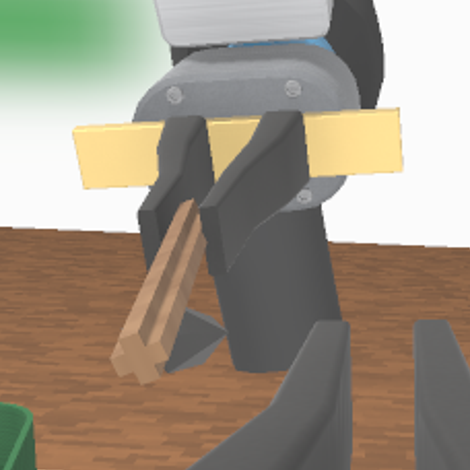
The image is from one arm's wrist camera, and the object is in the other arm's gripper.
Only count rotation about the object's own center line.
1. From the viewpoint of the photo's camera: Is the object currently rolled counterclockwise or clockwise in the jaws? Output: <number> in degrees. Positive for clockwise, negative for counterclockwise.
-16
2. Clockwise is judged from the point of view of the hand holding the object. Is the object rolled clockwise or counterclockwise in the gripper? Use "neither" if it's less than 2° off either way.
clockwise
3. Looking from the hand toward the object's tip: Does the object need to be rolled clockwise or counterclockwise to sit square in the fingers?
counterclockwise
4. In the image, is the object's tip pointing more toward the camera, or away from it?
toward
